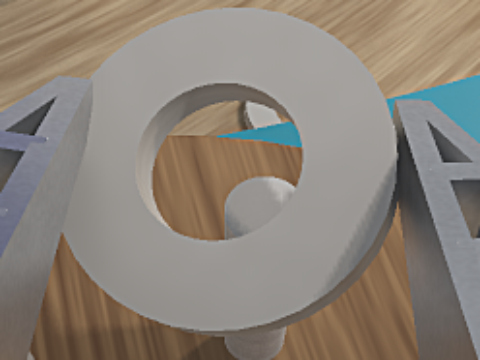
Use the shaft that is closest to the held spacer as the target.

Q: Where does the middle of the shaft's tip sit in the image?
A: [266, 211]

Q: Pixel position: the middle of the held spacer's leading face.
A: [230, 174]

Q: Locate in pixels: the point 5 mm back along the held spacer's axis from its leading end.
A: [219, 161]

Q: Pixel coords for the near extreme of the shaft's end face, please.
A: [264, 247]

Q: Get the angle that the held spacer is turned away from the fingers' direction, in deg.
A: 56

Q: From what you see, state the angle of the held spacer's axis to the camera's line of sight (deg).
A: 22

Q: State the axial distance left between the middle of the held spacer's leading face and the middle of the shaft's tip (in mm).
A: 13.0

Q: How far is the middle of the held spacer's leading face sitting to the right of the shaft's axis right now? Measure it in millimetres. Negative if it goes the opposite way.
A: -4.7

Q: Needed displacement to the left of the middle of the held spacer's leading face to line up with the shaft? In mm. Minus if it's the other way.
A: -4.7

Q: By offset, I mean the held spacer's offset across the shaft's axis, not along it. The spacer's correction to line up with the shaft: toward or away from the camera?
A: Away

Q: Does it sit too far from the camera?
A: No.

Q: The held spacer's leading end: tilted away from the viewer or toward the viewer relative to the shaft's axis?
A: Away

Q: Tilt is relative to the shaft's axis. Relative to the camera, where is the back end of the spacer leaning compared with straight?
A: Toward the camera

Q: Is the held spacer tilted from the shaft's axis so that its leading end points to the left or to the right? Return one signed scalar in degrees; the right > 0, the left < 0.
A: 14

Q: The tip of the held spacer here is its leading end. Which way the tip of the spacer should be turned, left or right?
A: It should be turned to the left.
